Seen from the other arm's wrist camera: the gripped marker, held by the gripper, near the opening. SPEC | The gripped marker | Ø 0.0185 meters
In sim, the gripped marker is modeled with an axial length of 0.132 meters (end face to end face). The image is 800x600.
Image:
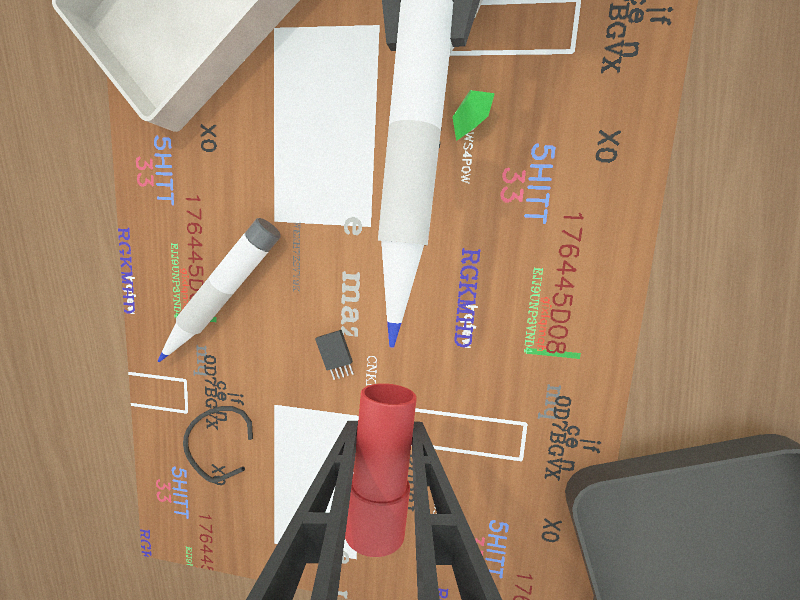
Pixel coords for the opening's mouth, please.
(388, 393)
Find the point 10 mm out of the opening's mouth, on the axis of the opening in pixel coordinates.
(391, 368)
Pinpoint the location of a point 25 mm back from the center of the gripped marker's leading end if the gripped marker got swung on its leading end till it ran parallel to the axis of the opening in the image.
(398, 282)
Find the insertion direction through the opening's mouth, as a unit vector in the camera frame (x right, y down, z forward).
[-0.10, 0.99, 0.13]
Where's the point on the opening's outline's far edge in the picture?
(389, 384)
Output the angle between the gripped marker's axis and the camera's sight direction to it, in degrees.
74.8
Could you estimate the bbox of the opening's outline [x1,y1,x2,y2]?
[364, 384, 413, 403]
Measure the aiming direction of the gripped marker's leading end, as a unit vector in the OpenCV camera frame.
[-0.11, 0.99, 0.14]
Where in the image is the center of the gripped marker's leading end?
(391, 346)
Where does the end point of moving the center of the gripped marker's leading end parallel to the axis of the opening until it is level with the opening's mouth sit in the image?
(387, 391)
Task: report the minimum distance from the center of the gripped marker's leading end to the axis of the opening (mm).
1.8
